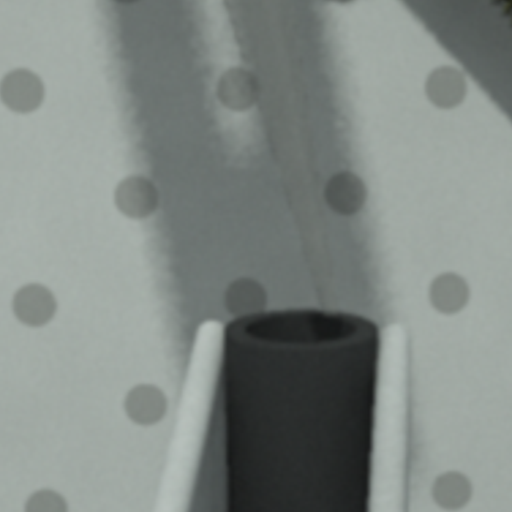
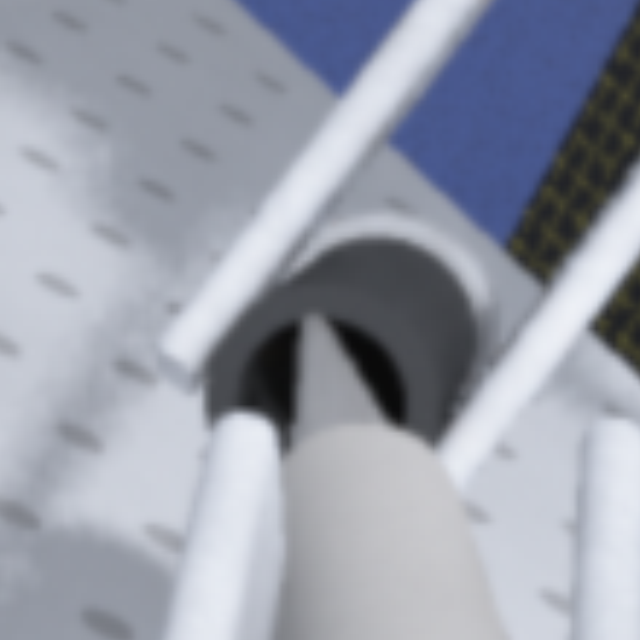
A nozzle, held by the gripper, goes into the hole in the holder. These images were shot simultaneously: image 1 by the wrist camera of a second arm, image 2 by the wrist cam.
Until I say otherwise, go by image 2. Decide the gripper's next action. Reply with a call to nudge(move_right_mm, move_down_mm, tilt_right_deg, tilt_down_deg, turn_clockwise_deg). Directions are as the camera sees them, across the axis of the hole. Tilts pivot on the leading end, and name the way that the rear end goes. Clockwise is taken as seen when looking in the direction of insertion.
nudge(0.1, 5.5, -9, -9, 0)
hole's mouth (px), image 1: [301, 328]
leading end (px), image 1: [331, 313]
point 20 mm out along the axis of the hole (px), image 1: [299, 134]
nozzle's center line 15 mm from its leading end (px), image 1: [297, 167]
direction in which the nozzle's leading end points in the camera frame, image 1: [0.20, 0.94, 0.29]
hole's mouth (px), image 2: [322, 402]
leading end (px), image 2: [313, 326]
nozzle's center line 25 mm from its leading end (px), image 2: [339, 432]
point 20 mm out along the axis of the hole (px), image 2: [288, 443]
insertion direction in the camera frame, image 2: [-0.02, -0.20, 0.98]
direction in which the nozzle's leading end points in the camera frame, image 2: [-0.18, -0.34, 0.92]
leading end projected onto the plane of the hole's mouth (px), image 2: [318, 322]
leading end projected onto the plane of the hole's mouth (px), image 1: [331, 339]
